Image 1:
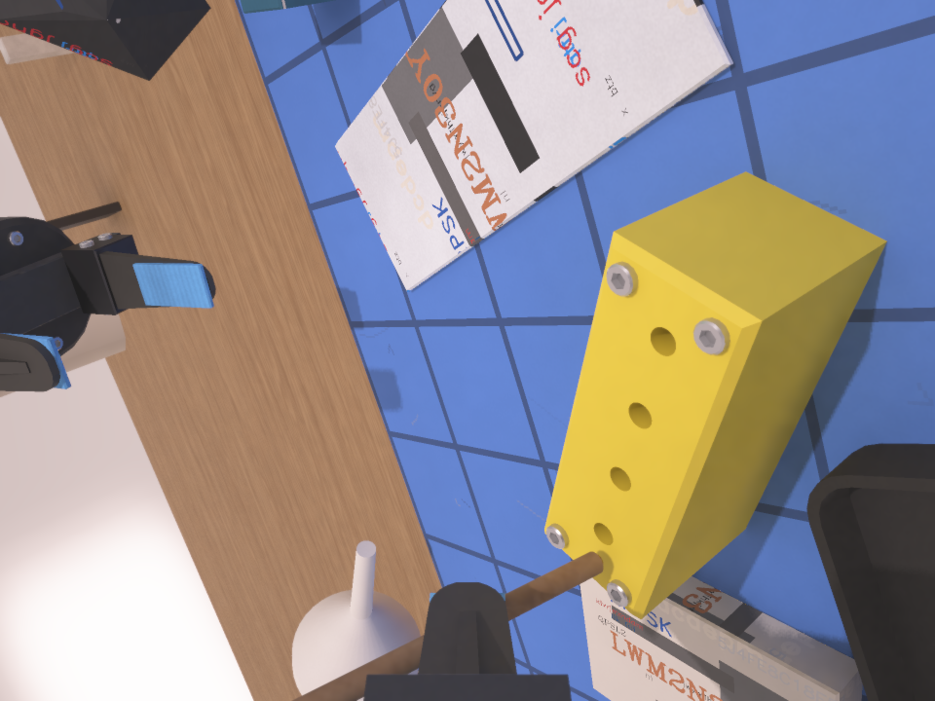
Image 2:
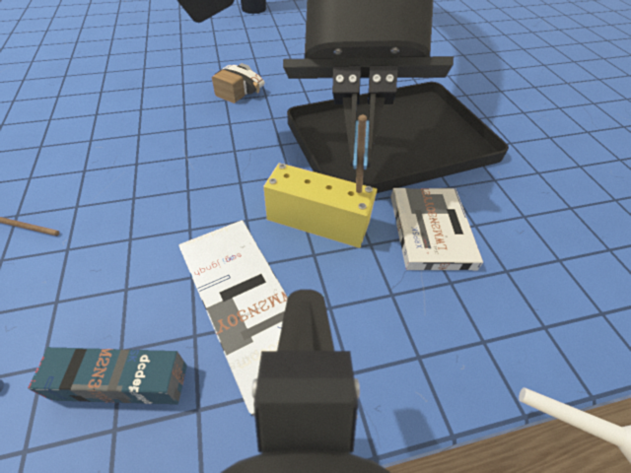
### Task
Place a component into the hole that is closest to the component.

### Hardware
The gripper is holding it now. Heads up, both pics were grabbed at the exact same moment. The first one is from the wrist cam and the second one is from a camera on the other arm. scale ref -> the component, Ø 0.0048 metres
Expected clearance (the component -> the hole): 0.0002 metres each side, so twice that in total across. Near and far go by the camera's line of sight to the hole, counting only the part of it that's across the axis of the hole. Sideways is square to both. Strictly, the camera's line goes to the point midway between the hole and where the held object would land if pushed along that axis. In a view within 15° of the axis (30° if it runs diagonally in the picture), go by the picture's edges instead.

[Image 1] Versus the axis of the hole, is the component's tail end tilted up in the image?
Yes
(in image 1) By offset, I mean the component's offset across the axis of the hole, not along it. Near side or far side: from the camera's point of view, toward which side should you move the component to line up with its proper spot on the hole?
Near side
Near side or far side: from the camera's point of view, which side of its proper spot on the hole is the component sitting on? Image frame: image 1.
Far side
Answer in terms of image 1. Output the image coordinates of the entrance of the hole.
(603, 534)
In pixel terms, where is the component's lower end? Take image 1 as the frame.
(598, 560)
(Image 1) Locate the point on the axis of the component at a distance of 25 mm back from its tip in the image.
(500, 610)
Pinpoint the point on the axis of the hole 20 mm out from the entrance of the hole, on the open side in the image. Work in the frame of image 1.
(534, 585)
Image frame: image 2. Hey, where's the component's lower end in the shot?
(358, 191)
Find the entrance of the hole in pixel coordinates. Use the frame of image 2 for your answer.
(351, 193)
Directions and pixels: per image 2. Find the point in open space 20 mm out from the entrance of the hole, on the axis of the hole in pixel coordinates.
(354, 173)
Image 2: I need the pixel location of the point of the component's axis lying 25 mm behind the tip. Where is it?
(360, 168)
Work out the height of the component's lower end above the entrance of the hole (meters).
0.0023 m
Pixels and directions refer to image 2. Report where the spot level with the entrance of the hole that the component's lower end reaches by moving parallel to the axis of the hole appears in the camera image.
(358, 193)
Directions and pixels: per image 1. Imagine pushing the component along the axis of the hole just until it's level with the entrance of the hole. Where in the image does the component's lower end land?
(605, 555)
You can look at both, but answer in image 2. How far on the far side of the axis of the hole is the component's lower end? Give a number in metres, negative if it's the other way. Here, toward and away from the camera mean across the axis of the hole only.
0.0011
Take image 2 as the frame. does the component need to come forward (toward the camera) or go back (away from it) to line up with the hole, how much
forward, 1.1 mm
